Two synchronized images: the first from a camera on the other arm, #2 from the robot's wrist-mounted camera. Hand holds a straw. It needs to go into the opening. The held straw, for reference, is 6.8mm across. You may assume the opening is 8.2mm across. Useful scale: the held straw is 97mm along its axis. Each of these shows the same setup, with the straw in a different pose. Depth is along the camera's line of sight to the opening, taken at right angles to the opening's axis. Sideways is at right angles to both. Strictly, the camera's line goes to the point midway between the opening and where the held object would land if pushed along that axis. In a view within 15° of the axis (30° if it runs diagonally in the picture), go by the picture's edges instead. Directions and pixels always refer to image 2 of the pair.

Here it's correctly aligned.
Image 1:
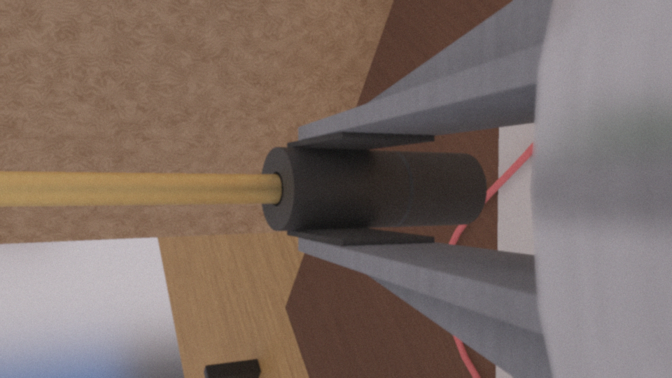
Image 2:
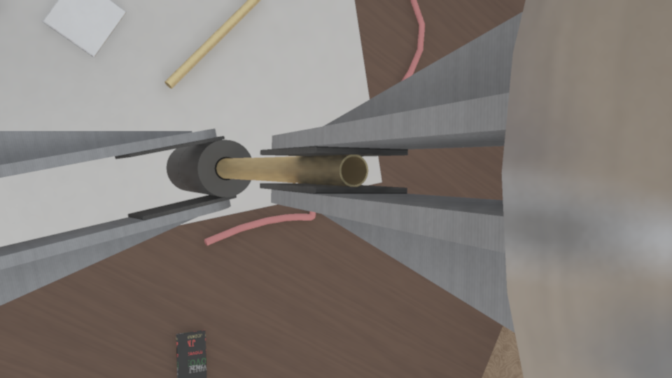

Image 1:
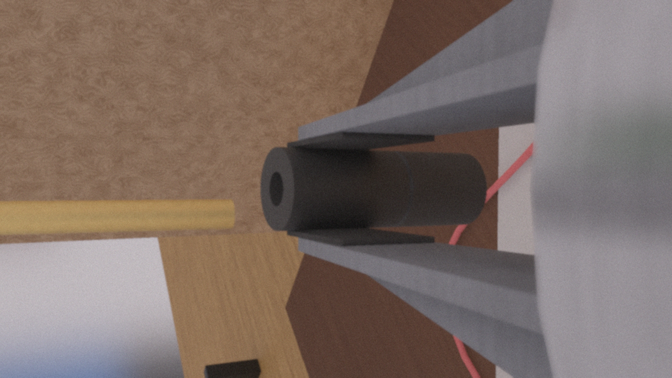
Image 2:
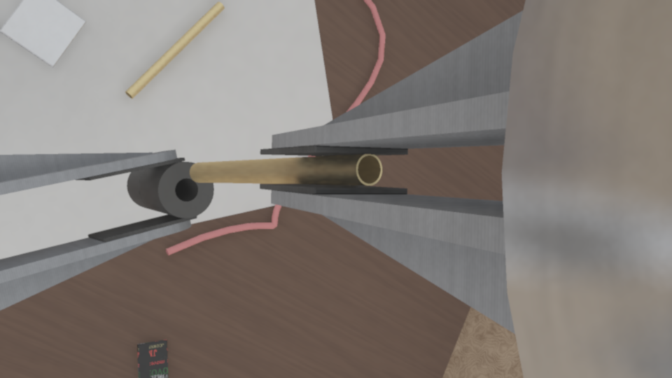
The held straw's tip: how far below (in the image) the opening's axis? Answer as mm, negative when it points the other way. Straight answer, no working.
-6.3
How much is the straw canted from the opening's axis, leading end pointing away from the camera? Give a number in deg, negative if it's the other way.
-5
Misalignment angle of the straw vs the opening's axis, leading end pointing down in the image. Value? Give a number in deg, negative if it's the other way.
1
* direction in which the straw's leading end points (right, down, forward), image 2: [-0.55, -0.01, 0.84]
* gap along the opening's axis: 10.1 mm

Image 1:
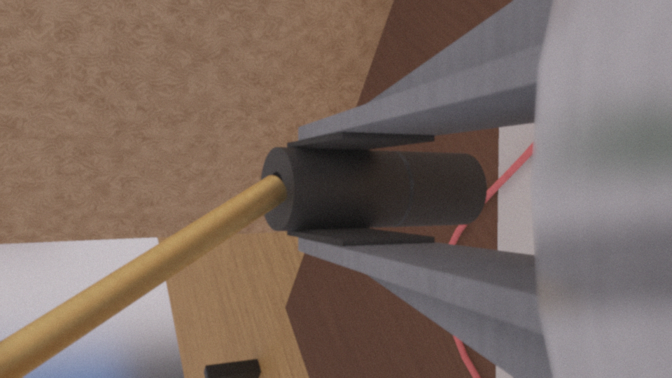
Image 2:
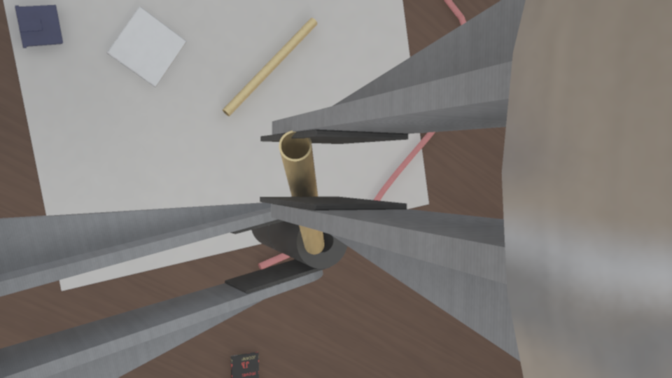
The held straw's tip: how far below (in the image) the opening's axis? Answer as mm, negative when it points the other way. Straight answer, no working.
2.2
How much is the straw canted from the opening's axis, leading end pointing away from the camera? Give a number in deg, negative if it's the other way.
30
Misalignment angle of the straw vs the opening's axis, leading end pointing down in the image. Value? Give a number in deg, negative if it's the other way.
11
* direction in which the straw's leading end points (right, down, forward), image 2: [0.01, 0.29, 0.96]
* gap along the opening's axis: 1.9 mm
